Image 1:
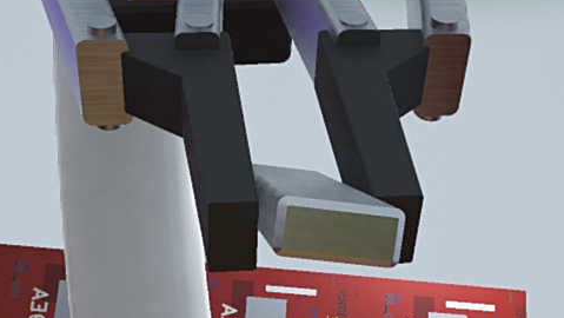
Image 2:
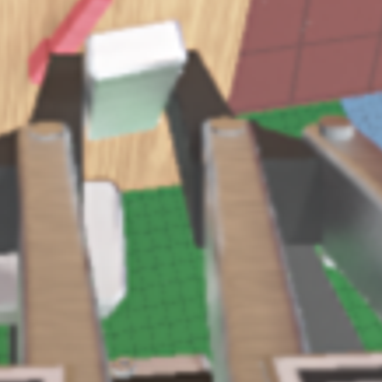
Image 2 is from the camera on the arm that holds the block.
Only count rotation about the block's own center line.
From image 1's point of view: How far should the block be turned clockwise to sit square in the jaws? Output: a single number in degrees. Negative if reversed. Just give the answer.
-9
